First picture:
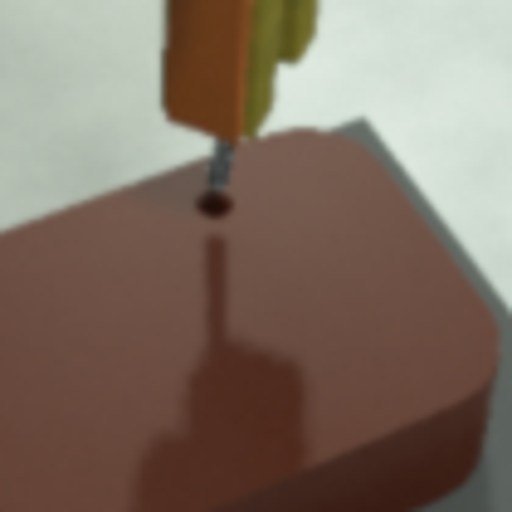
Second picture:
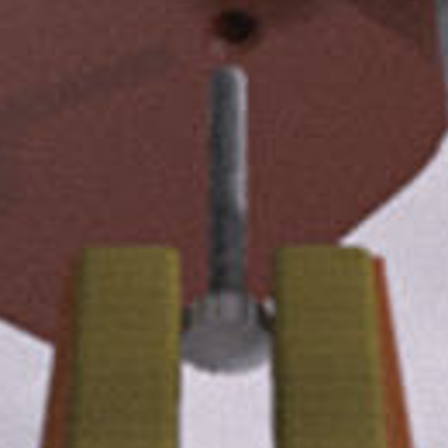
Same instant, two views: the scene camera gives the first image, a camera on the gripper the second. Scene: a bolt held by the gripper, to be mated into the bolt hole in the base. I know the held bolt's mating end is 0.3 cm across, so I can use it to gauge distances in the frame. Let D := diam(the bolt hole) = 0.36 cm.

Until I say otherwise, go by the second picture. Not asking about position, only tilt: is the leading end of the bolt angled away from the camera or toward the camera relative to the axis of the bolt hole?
Toward

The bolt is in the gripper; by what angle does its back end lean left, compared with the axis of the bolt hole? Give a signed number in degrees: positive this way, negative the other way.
1
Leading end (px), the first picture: (217, 182)
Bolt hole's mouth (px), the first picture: (214, 204)
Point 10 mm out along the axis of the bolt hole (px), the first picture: (216, 153)
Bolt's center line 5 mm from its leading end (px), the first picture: (221, 158)
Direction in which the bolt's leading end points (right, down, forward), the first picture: [-0.17, 0.68, 0.72]
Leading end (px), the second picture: (227, 78)
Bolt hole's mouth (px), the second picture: (233, 33)
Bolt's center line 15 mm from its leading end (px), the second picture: (226, 220)
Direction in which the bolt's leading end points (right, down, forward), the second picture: [0.00, -0.79, 0.61]
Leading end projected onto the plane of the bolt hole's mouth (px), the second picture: (227, 37)
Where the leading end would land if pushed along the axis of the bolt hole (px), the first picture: (216, 208)
